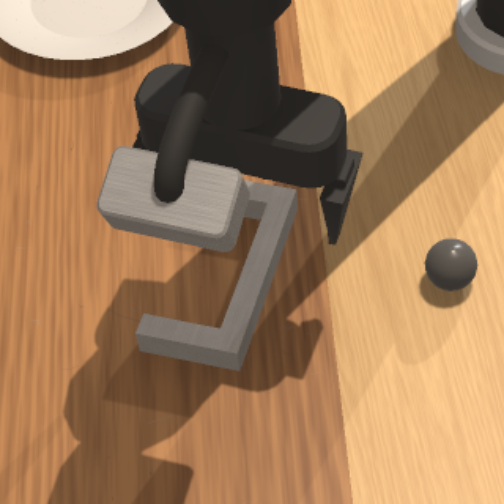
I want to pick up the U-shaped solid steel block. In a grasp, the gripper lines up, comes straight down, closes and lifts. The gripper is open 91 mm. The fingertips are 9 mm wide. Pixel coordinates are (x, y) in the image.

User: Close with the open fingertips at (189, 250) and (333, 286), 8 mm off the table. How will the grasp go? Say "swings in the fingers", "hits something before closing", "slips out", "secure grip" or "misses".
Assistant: secure grip
